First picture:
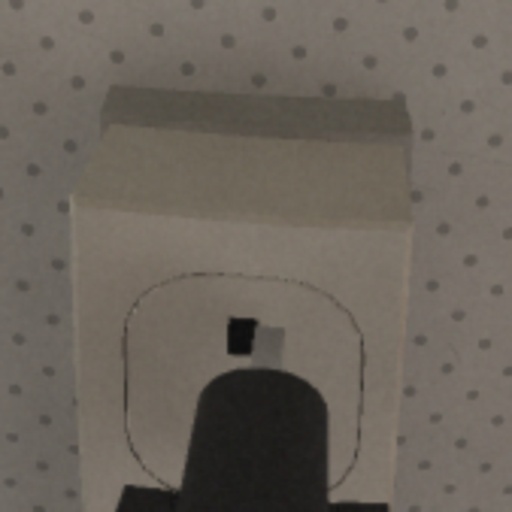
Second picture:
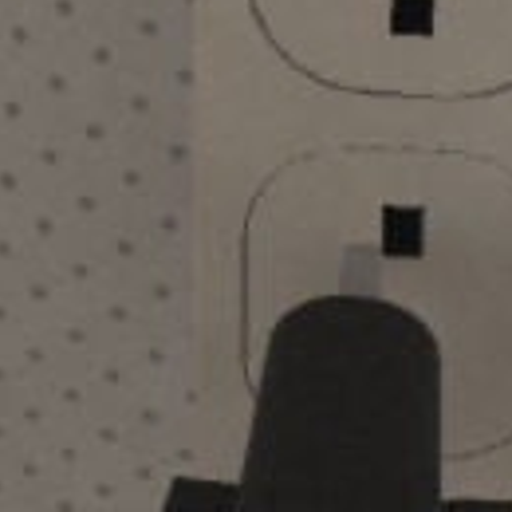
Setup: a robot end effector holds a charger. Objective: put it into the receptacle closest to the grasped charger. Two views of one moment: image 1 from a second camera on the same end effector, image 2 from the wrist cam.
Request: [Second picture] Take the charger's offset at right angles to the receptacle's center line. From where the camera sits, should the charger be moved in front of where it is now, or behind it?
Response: in front

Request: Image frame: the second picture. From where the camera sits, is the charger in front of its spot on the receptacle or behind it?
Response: behind

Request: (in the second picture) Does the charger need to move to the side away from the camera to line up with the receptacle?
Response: No

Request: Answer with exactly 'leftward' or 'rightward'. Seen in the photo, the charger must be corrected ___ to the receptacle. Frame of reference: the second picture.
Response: rightward

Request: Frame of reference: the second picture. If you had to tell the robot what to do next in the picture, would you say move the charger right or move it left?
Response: I'd say move it right.

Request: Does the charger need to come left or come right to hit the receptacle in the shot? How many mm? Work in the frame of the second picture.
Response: Right, 3.9 mm
